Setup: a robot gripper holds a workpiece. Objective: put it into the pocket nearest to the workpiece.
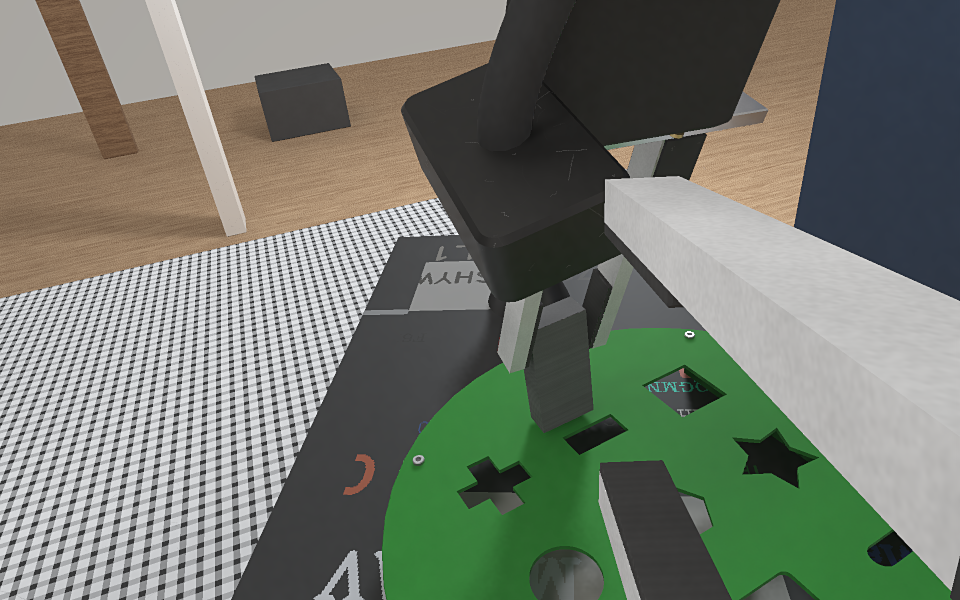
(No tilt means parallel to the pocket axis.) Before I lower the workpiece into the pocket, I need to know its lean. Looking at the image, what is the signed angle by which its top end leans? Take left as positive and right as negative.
3°
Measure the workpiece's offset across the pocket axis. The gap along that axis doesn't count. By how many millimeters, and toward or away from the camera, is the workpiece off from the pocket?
11.0 mm away from the camera.
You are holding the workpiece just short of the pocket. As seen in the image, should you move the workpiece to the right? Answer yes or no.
Yes
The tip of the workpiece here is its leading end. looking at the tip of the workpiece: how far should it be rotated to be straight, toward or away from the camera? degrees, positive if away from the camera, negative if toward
-2°
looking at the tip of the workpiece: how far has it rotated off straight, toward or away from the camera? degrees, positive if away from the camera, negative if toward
+2°
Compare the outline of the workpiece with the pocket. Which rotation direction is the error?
Clockwise
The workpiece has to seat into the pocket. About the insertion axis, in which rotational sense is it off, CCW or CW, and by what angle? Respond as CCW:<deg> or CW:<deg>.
CW:4
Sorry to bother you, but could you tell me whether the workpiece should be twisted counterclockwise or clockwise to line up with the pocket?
Counterclockwise
